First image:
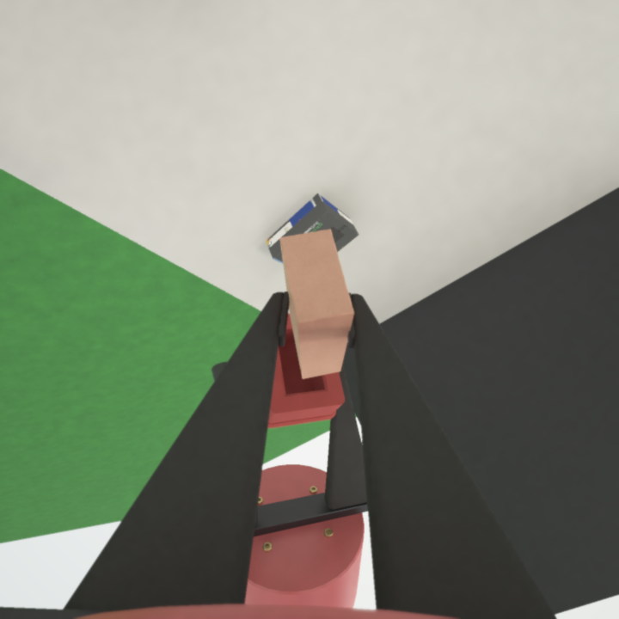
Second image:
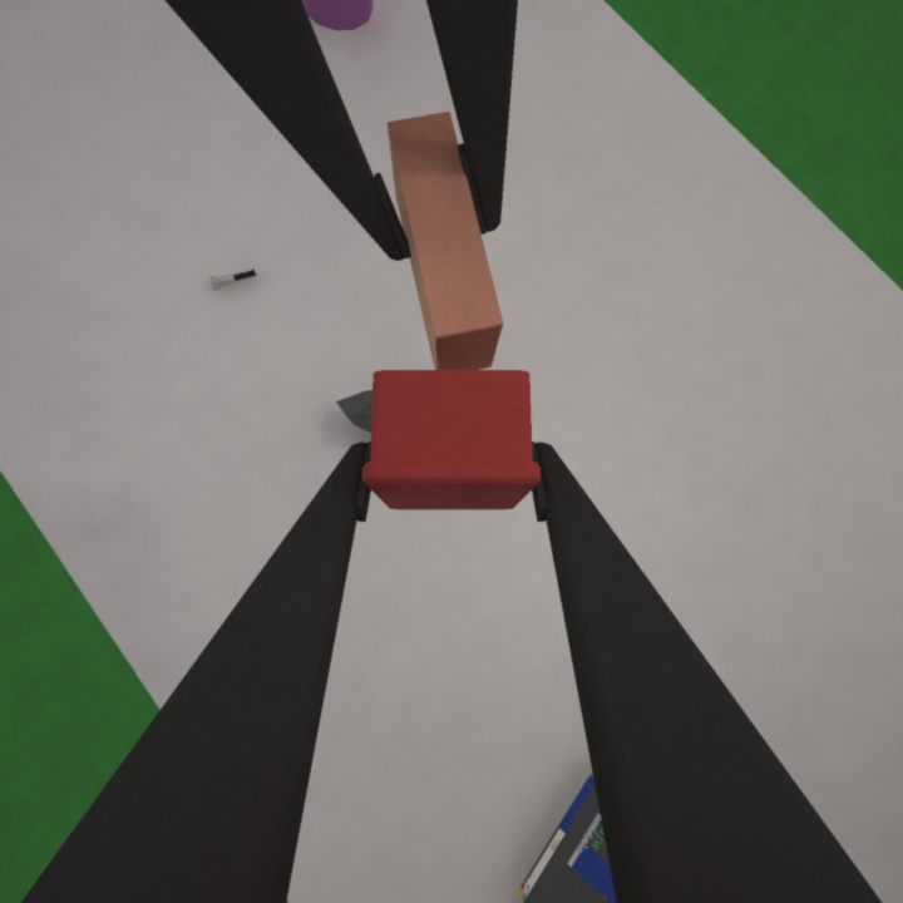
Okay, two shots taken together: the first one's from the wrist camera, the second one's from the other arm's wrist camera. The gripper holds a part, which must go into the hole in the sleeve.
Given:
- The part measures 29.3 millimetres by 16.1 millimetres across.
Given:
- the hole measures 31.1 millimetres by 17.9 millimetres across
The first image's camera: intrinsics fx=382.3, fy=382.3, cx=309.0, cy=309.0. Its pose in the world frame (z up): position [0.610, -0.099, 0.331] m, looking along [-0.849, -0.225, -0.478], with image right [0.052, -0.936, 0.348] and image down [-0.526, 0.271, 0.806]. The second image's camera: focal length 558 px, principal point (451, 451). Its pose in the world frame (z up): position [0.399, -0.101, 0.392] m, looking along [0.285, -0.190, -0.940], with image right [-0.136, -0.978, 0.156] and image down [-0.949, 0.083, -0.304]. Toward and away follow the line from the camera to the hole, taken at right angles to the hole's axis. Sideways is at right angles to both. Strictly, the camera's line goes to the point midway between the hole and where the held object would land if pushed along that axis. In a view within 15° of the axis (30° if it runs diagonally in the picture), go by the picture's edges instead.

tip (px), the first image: (314, 342)
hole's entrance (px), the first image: (300, 358)
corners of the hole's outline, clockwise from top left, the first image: (276, 328), (312, 325), (325, 388), (286, 393)
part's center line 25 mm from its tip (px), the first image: (314, 319)
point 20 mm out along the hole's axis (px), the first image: (308, 340)
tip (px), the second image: (467, 354)
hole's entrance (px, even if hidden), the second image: (451, 403)
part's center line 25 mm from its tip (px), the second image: (446, 266)
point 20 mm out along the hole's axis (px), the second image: (451, 328)
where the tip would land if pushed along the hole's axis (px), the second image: (467, 404)
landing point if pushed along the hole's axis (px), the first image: (308, 354)
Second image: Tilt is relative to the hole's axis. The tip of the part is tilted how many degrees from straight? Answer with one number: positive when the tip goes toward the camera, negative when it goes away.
-2°
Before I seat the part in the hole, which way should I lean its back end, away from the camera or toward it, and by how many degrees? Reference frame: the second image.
Away from the camera, by 2 degrees.
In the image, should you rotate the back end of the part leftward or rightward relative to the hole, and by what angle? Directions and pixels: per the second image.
Rightward, 12°
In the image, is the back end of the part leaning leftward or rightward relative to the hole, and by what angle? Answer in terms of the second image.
Leftward, 12°
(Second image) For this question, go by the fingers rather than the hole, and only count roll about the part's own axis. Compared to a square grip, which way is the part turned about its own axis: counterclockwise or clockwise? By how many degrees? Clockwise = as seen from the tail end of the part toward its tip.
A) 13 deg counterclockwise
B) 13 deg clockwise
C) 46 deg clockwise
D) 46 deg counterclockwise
A
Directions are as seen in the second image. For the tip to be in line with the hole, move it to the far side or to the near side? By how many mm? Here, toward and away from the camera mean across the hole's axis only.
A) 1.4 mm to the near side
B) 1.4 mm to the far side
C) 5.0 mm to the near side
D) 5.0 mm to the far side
A
